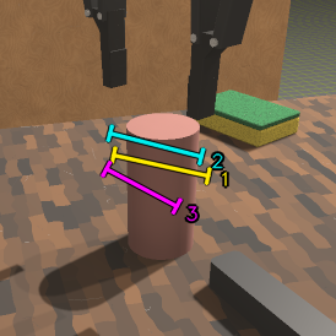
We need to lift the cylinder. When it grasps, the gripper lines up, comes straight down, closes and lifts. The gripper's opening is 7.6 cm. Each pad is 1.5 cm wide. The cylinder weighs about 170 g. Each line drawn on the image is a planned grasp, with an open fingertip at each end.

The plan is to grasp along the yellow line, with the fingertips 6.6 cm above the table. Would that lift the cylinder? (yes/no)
yes
